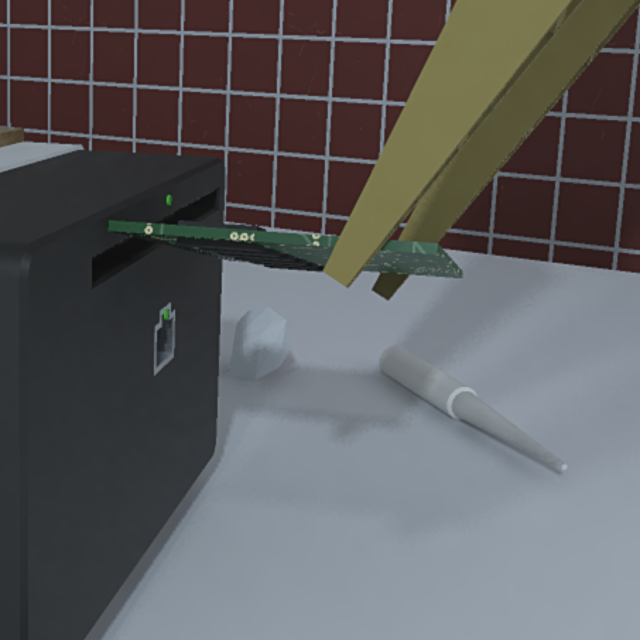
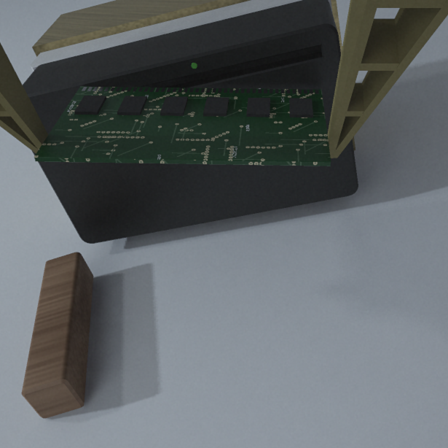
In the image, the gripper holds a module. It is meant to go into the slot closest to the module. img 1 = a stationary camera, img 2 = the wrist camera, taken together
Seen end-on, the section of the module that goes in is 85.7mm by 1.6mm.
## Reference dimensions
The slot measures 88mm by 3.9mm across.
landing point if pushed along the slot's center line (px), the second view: (201, 87)
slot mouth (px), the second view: (198, 80)
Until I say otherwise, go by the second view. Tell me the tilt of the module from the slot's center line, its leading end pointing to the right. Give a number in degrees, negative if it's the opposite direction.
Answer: 1
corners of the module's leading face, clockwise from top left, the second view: (86, 86), (315, 89), (315, 93), (87, 90)
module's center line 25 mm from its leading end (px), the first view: (312, 253)
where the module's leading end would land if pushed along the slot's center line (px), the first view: (167, 243)
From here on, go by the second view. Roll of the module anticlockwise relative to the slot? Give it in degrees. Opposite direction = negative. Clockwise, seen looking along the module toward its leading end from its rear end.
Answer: -13
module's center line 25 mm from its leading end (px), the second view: (192, 122)
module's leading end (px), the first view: (178, 244)
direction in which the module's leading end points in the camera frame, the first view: [-0.97, -0.08, 0.23]
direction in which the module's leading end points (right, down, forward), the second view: [0.03, -0.67, 0.74]
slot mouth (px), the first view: (167, 228)
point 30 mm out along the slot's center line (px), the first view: (328, 240)
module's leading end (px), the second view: (200, 89)
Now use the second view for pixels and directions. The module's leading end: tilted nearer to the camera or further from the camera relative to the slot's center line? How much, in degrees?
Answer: 0 degrees
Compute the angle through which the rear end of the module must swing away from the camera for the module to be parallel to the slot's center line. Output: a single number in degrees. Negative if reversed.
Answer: 0
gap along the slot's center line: 2 mm
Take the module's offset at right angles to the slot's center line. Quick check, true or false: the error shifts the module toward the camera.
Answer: False
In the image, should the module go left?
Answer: Yes
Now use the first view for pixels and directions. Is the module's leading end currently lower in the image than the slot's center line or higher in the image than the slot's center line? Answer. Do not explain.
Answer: lower
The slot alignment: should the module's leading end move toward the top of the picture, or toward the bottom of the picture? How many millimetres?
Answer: 3 mm up
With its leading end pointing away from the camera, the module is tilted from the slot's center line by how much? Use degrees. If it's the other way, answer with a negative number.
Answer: 1
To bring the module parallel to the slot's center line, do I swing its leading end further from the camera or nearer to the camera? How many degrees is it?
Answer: 1 degree nearer
